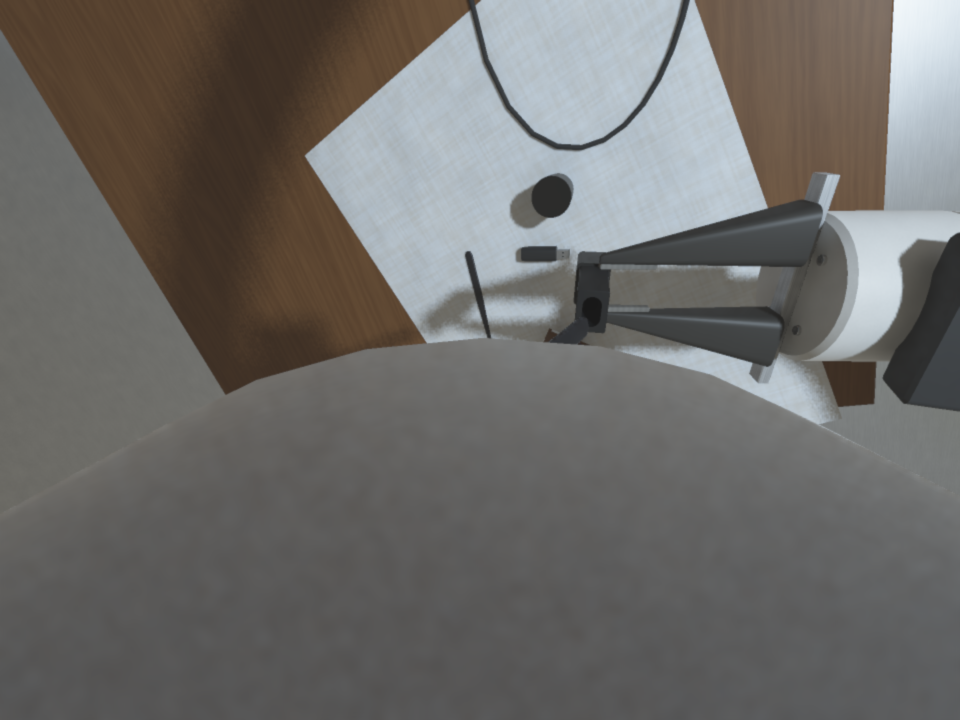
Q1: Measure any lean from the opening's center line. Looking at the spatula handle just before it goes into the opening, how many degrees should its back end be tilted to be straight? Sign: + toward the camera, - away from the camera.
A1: -3°

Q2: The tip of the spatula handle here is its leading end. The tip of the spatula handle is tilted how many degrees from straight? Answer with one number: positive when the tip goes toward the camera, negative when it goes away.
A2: -3°

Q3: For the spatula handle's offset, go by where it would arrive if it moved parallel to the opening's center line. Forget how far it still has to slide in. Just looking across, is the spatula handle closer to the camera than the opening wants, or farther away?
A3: closer

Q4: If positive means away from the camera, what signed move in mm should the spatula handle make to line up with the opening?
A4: +2.6 mm

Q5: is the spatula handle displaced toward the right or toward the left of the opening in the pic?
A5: toward the left

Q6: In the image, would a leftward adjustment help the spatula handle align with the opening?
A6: No

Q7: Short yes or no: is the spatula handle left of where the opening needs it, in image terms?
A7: Yes

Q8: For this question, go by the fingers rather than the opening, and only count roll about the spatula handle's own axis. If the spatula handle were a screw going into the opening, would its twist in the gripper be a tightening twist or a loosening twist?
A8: It would be a loosening twist of 18 degrees.

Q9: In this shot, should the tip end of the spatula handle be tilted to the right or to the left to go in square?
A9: It should be tilted to the left.

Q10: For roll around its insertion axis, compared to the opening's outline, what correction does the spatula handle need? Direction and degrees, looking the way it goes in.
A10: Clockwise 18°
